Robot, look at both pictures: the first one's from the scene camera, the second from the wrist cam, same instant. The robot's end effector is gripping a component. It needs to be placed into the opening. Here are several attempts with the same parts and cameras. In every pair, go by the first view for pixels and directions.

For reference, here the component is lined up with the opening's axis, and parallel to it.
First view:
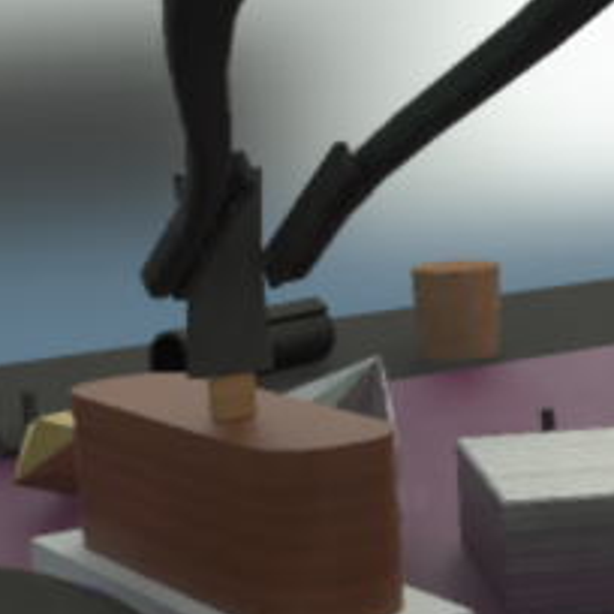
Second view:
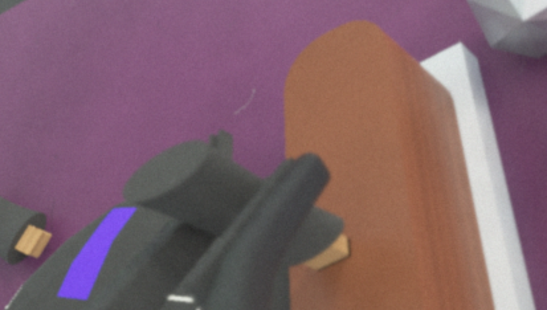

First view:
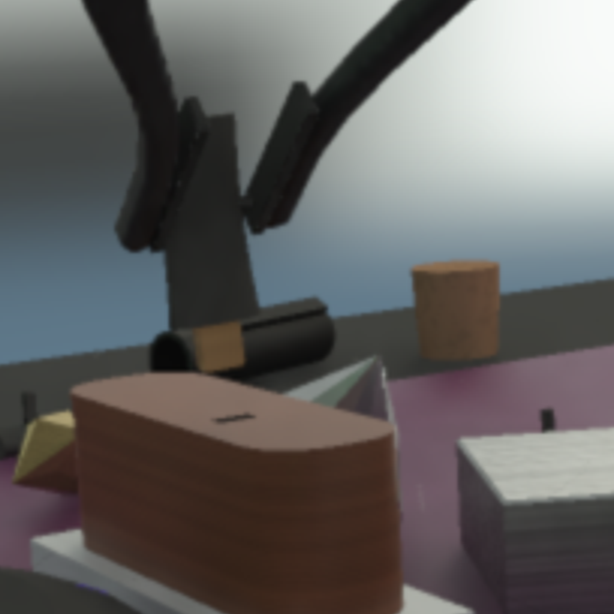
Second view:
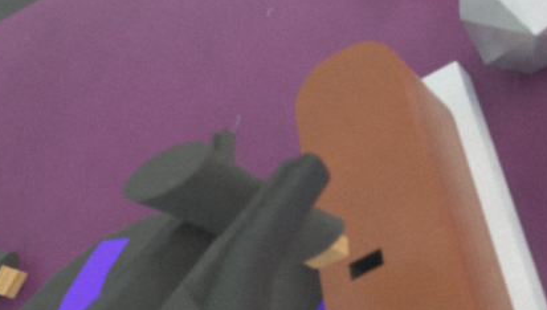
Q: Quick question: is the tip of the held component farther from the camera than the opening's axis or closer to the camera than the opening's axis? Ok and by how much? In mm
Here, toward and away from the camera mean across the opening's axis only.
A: Closer, 1 mm
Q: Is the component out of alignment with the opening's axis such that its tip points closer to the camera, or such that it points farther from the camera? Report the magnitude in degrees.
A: Farther, 1°
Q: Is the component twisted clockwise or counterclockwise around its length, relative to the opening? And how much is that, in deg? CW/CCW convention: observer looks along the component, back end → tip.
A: Clockwise, 8°
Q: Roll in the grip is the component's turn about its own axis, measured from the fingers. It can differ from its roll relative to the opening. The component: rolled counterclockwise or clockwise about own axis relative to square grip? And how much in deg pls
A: Clockwise, 3°
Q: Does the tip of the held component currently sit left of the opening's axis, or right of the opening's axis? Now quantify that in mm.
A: Left, 1 mm
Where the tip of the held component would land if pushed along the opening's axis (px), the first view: [225, 420]
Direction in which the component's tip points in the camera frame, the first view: [0.13, 0.97, 0.18]
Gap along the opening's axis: 8 mm

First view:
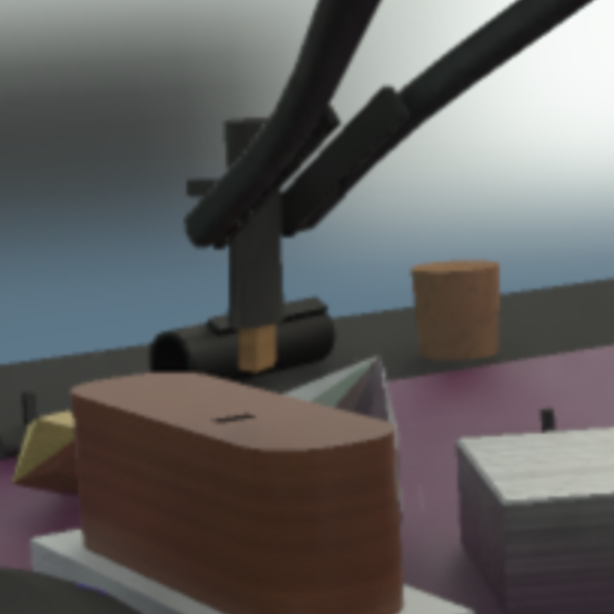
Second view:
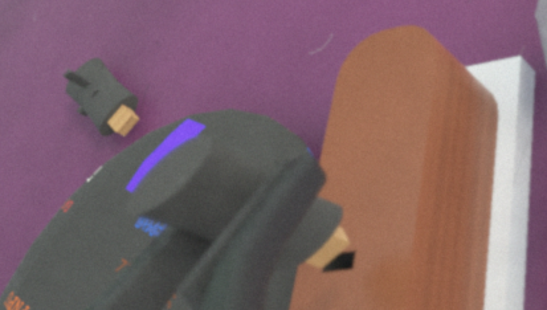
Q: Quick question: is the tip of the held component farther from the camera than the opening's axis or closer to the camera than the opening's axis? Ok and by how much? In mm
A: Farther, 2 mm
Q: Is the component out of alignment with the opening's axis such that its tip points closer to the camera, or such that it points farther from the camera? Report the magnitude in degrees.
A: Farther, 1°
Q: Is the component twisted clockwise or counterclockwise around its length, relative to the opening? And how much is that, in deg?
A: Counterclockwise, 36°
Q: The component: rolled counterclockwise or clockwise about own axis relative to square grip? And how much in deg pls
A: Counterclockwise, 19°
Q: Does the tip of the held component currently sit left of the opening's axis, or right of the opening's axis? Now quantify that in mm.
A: Right, 4 mm
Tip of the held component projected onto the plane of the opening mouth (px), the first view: [260, 414]
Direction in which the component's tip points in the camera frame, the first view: [0.01, 0.98, 0.19]
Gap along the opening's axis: 7 mm

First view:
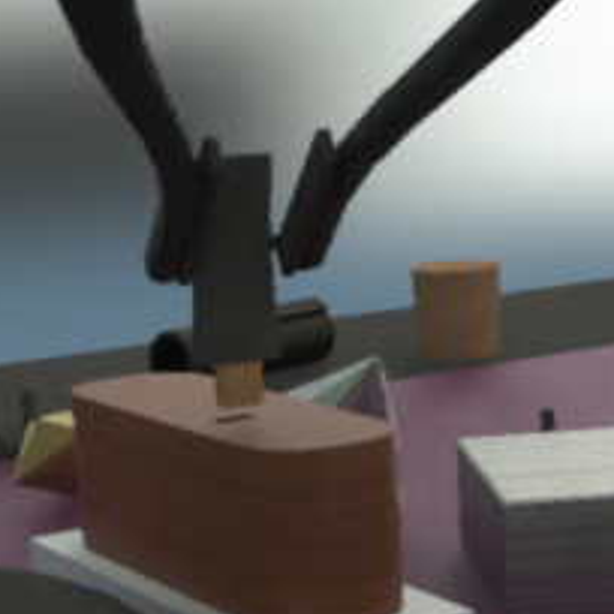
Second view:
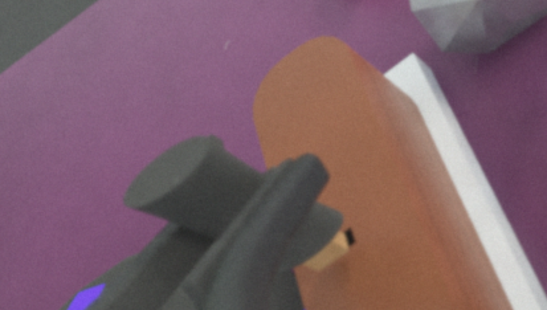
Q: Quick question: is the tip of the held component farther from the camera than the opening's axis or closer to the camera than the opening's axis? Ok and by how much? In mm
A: Closer, 2 mm
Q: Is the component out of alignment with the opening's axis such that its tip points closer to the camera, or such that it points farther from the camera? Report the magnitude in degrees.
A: 0°
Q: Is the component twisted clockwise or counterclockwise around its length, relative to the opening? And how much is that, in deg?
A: Clockwise, 3°
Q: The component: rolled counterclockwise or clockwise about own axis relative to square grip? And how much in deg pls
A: Counterclockwise, 11°
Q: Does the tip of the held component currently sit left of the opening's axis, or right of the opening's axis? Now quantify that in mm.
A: Right, 1 mm
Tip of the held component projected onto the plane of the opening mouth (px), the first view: [241, 420]
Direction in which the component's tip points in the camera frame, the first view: [0.05, 0.98, 0.18]
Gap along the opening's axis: 2 mm

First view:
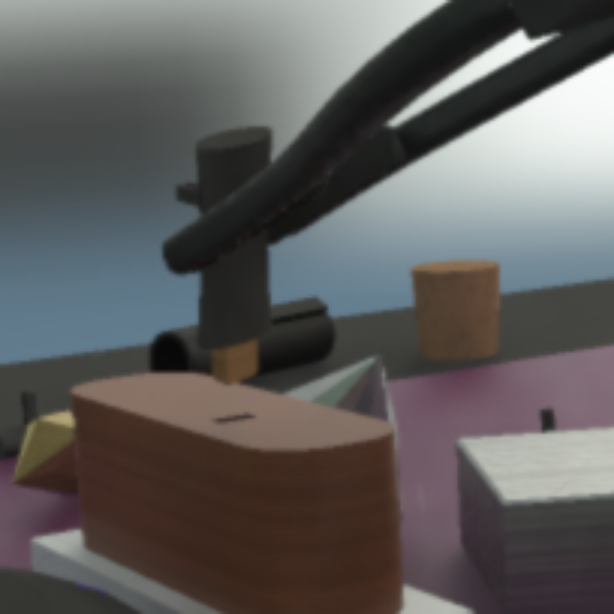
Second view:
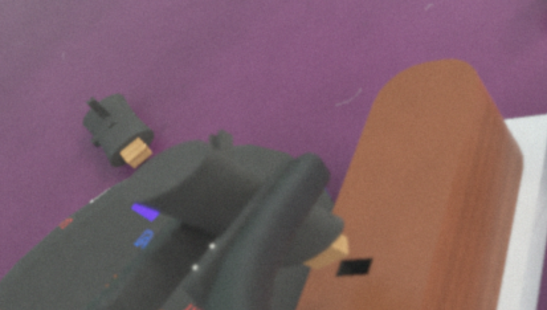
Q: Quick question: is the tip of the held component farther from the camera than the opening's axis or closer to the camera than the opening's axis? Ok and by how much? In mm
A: Closer, 1 mm
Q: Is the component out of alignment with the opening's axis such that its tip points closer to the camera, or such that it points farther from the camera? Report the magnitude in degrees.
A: Farther, 14°
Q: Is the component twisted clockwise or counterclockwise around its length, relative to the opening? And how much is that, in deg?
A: Counterclockwise, 18°
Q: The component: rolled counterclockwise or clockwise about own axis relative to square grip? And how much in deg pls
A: 0°
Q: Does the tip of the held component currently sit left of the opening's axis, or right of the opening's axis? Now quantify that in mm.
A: Right, 1 mm
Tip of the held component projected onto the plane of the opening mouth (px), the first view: [237, 419]
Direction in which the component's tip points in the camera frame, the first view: [-0.01, 0.92, 0.40]
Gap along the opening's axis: 6 mm

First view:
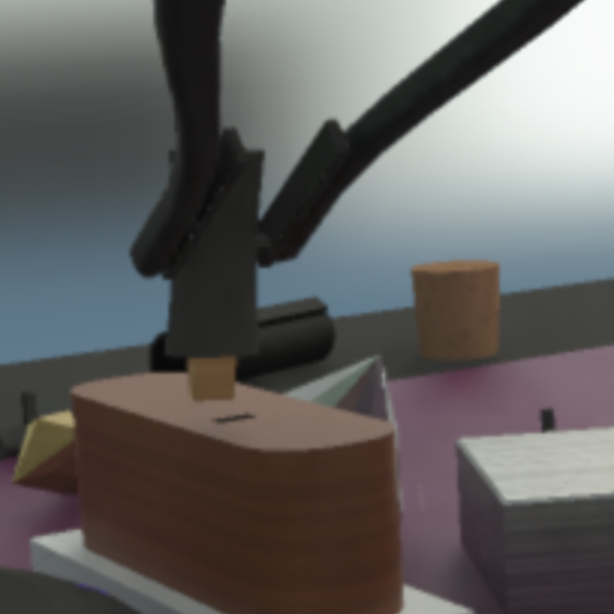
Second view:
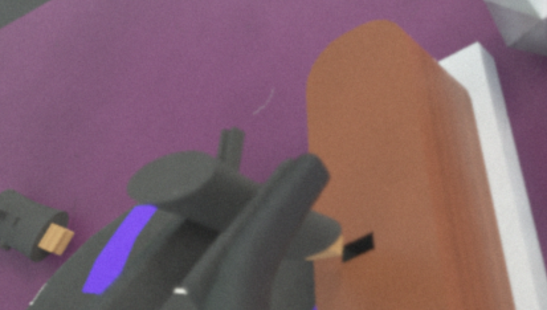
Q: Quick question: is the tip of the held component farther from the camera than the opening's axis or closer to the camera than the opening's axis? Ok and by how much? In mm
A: Closer, 2 mm
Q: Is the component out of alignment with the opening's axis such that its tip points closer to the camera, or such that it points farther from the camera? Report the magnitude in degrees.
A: Farther, 3°
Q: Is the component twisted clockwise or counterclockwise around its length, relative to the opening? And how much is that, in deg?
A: Clockwise, 13°
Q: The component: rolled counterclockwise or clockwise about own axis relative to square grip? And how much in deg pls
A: Clockwise, 13°
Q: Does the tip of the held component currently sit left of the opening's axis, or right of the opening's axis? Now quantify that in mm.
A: Left, 3 mm
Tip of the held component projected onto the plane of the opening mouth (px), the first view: [212, 422]
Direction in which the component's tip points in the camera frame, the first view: [-0.03, 0.98, 0.21]
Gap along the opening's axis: 3 mm
